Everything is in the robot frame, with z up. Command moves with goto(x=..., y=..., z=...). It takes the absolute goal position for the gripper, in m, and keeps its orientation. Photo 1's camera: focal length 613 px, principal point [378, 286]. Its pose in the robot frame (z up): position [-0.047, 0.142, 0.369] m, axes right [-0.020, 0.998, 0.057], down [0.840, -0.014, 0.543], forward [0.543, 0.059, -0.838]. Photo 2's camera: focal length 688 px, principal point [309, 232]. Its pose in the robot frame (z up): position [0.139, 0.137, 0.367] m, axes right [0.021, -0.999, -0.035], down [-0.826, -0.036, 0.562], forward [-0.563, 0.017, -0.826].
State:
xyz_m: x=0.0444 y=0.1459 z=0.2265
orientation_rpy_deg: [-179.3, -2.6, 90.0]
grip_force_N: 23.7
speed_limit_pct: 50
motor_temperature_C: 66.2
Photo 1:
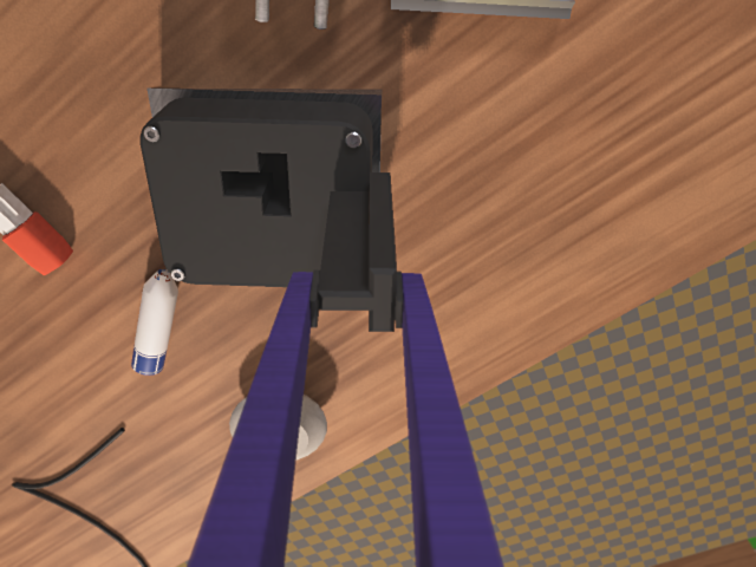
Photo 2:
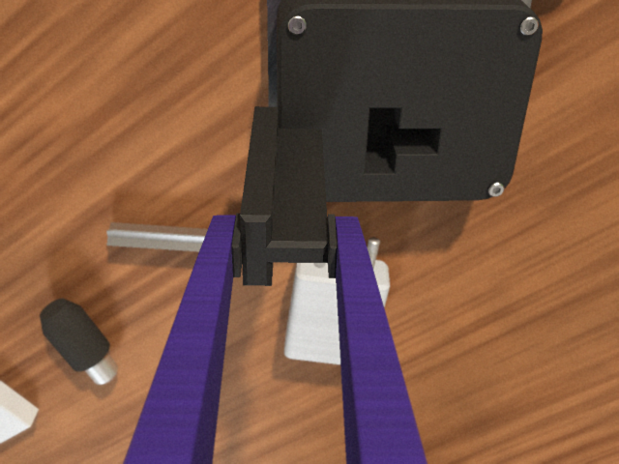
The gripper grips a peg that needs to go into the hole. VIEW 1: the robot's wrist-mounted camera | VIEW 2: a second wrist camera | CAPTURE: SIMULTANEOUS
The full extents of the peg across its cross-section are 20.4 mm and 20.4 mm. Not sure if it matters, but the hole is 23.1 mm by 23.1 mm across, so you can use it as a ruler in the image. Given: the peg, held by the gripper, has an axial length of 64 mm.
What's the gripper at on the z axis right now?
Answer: 0.2265 m
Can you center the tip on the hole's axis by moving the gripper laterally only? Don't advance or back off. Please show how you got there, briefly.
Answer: Now at x=0.0444 y=0.1459 z=0.2265
Move by x=-0.0032 y=-0.0364 z=-0.0032
x: 0.0444 - 0.0032 = 0.0412
y: 0.1459 - 0.0364 = 0.1095
z: 0.2265 - 0.0032 = 0.2233
=> goto(x=0.0412, y=0.1095, z=0.2233)
